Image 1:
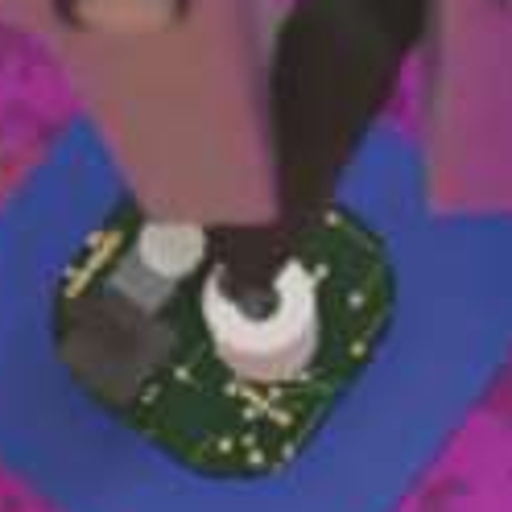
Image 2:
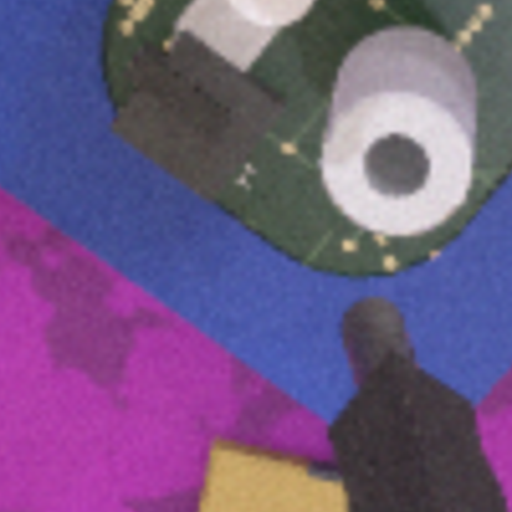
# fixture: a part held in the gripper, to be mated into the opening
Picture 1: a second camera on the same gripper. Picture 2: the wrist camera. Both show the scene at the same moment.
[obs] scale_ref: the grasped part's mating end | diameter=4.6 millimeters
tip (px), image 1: (238, 283)
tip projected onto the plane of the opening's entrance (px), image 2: (388, 211)
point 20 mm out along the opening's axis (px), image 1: (245, 252)
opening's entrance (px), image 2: (396, 166)
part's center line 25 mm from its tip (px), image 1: (270, 212)
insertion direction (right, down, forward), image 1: [-0.01, 0.19, 0.98]
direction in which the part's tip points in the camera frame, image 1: [-0.19, 0.19, 0.96]
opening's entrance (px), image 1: (258, 299)
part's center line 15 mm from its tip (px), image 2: (399, 416)
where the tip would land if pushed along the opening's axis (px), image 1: (253, 333)
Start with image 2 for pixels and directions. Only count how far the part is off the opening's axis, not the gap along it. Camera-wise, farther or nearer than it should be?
Farther
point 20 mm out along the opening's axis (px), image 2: (381, 265)
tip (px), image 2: (372, 325)
